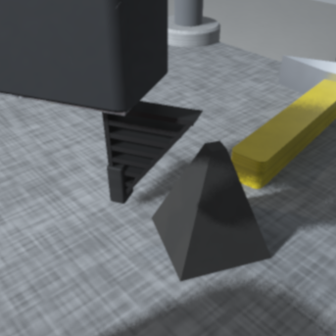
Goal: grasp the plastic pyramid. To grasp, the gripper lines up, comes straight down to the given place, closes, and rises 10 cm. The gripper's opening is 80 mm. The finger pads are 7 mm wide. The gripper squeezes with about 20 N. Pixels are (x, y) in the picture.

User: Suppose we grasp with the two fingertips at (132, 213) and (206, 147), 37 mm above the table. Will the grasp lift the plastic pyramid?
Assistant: No
